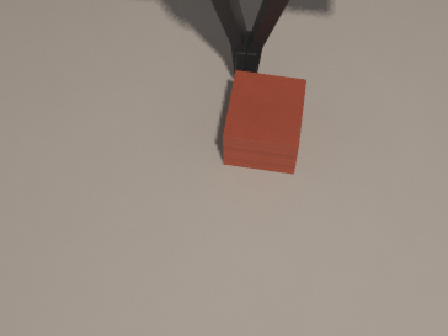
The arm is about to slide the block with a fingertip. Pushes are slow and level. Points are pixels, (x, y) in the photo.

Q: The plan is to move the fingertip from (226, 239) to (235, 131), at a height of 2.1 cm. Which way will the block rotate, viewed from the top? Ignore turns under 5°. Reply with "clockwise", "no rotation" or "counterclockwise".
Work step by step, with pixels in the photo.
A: In the photo, it goes mostly up.
The center of mass is at (264, 122). Projected to the push's height, it's at (265, 114).
The push's line passes left of the center of mass.
Pushing up, left of the center of mass, turns it clockwise.
Answer: clockwise
